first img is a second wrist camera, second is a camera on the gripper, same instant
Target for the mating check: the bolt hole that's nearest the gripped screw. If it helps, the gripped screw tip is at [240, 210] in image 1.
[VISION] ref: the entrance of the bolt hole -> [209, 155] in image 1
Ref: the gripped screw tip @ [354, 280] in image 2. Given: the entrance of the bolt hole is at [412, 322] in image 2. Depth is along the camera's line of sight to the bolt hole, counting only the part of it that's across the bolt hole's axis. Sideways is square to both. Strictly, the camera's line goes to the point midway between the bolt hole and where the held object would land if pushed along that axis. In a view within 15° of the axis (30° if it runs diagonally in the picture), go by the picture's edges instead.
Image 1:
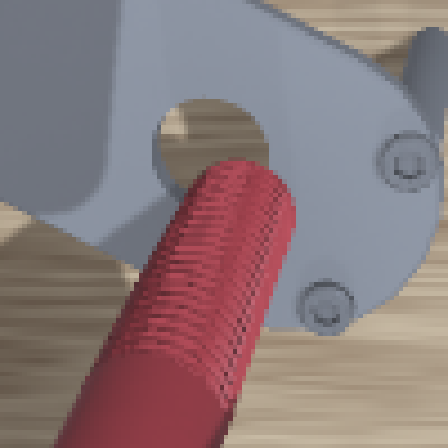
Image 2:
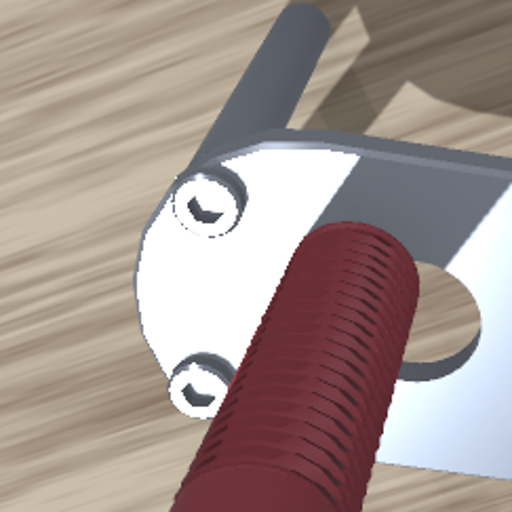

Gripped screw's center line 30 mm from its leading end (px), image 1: [160, 395]
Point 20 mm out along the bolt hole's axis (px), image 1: [151, 248]
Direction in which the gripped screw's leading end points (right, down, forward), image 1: [0.00, -0.48, 0.88]
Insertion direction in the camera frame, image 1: [0.00, -0.44, 0.90]
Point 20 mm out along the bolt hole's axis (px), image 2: [377, 477]
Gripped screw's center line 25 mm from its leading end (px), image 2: [285, 464]
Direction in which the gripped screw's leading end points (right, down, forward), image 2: [0.00, -0.48, 0.88]
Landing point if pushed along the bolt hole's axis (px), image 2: [355, 278]
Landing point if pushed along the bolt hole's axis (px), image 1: [241, 208]
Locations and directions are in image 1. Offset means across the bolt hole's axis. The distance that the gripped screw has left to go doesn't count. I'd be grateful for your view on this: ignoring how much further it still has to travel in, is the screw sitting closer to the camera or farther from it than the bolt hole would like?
farther
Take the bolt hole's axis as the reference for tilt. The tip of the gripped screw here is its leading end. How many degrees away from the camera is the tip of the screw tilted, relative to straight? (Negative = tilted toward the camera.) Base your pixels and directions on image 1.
-1.8°
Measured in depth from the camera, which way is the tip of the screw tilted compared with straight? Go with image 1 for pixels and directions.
Toward the camera
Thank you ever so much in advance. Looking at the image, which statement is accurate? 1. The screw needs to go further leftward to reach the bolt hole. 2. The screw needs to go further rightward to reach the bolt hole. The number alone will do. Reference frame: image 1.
1
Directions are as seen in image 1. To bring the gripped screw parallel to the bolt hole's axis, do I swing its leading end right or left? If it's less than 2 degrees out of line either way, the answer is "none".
none
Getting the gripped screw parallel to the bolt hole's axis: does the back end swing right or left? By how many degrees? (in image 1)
Left, 1.4 degrees
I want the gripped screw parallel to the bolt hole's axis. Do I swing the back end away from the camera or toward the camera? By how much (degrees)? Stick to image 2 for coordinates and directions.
Away, 1.7 degrees
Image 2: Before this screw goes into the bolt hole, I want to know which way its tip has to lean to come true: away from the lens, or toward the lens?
Toward the lens
